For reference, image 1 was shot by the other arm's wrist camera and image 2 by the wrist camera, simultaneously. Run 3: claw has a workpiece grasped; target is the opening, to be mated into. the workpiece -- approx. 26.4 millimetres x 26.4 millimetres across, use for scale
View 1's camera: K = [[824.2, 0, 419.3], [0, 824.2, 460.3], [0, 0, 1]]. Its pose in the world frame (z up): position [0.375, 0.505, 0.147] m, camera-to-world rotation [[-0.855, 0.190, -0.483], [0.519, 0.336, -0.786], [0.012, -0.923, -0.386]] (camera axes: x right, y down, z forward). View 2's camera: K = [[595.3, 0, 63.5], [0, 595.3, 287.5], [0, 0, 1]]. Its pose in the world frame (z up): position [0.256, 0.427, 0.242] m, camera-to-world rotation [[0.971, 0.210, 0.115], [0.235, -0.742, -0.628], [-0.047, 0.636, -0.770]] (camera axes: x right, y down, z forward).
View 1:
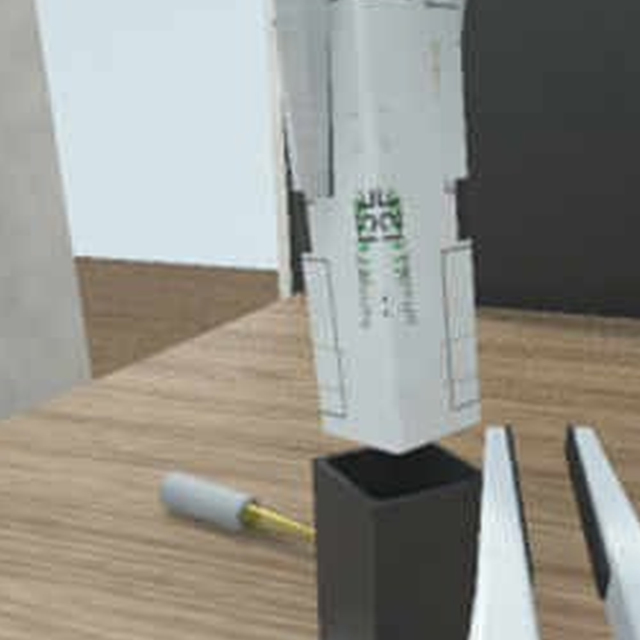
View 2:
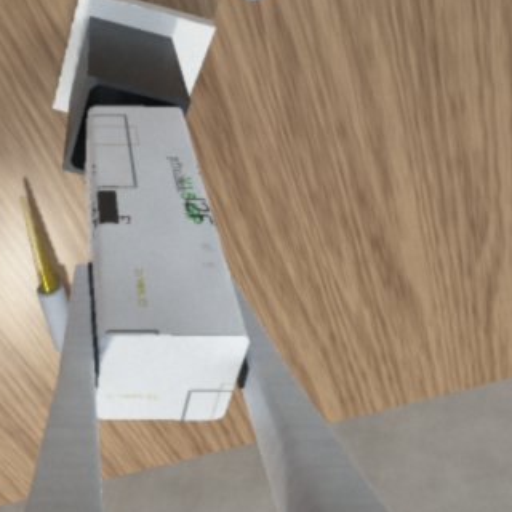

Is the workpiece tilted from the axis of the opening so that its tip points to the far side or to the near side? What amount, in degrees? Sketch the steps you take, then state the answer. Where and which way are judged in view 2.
Tip at [131, 148]
50 mm back along its center line: [149, 263]
If it were straight, that would be at [140, 249]
The difference has a component of 15.3 px to the far side
At about 3.5 px/mm, that's 15.3 / 3.5 = 4.4 mm
Its back end leans asin(4.4 / 50) = 5° that way, so its tip points to the near side
So: near side, 5°

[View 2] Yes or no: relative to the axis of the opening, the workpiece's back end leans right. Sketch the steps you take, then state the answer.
Tip at [131, 148]
50 mm back along its center line: [149, 263]
If it were straight, that would be at [140, 249]
The difference has a component of 7.2 px right
At about 4.41 px/mm, that's 7.2 / 4.41 = 1.6 mm
Its back end leans asin(1.6 / 50) = 2° that way, so its tip points left
So: yes

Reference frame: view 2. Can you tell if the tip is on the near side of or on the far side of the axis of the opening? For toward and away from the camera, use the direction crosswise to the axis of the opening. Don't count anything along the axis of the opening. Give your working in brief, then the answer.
View 2: tip at [131, 148], opening at [123, 137]
View 1: tip at [401, 425], opening at [401, 467]
Let g be the gap along the axis, d the offset away from view 2's camera, and s the offset to the right in view 2
s ≈ 2.1 mm
In view 2 it looks 3.4 mm out along the axis: 0.43 g + 0.9 d - 0.01 s = 3.4
In view 1 it looks 9.7 mm out along the axis: 0.92 g + 0.24 d - 0.31 s = 9.7
Solving: g = 11.7 mm, d = -1.8 mm
So: near side

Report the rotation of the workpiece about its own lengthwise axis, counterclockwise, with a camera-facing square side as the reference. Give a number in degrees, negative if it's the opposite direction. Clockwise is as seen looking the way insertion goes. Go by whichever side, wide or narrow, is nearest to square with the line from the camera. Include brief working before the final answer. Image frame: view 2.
Across its tip, its midline runs from [86, 148] to [177, 149]
Square to the camera, that would run from [87, 156] to [177, 140]
So it's rolled about 12° clockwise
So: -12

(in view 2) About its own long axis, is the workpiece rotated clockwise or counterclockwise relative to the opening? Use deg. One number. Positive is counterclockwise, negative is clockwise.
13

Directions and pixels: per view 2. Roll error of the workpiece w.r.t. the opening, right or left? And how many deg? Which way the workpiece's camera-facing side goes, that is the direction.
left, 13°

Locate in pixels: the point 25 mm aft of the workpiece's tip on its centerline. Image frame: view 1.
[392, 315]

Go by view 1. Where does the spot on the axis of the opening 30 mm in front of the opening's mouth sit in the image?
[401, 343]

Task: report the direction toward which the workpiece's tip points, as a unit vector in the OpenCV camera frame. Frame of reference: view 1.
[0.08, 0.93, 0.36]

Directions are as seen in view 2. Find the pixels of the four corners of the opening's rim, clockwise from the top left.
[91, 82], [183, 105], [152, 186], [68, 166]

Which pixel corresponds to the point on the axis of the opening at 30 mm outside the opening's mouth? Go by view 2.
[127, 186]

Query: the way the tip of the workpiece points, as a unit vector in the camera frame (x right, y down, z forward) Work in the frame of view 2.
[0.00, -0.70, 0.72]

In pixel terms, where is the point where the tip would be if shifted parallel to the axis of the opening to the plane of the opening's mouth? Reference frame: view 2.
[130, 131]

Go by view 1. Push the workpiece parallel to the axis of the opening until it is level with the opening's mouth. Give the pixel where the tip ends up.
[401, 472]
